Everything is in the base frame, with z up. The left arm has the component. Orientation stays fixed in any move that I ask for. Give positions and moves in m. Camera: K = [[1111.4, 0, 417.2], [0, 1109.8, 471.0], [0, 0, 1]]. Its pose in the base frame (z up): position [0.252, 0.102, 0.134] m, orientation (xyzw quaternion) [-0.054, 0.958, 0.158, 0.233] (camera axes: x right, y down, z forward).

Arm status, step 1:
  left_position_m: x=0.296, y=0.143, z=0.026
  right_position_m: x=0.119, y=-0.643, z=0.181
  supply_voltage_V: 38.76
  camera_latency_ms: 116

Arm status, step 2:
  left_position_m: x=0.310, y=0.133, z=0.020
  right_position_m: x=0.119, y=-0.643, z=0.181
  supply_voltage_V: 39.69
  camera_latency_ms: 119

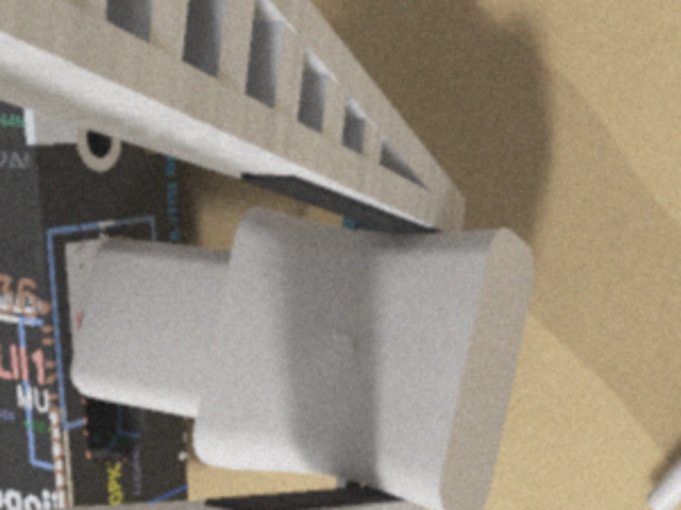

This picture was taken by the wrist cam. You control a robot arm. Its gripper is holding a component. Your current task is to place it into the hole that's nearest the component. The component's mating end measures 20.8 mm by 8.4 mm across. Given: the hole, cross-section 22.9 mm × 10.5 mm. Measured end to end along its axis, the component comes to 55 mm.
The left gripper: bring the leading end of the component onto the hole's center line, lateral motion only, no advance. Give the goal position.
x=0.310, y=0.142, z=0.019
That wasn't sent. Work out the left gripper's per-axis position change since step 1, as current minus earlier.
x=0.014, y=-0.010, z=-0.006
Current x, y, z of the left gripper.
x=0.310, y=0.133, z=0.020
